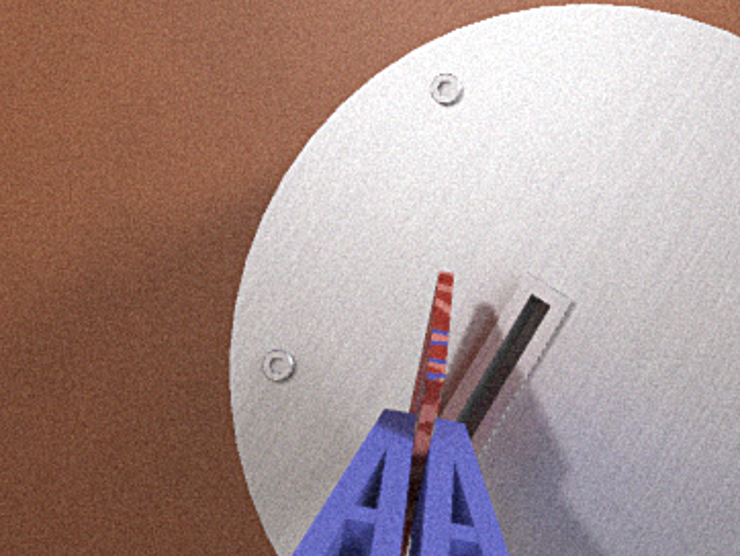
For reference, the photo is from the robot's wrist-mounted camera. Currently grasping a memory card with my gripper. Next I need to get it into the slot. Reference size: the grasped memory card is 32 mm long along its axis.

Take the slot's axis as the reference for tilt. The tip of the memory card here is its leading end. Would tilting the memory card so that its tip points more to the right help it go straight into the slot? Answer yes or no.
yes
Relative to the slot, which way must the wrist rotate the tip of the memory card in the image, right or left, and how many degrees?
Right, 8 degrees
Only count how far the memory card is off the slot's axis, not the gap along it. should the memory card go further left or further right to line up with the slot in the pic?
further right
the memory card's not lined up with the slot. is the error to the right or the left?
to the left
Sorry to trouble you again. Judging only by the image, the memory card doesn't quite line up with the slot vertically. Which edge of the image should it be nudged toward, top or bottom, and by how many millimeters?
Bottom, 4 mm
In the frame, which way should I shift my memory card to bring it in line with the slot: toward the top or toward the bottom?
bottom
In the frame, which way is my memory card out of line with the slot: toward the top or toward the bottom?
top
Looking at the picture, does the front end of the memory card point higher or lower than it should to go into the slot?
higher
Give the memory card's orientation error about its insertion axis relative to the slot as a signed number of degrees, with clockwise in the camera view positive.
-18°
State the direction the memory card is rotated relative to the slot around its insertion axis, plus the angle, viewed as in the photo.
counterclockwise, 18°
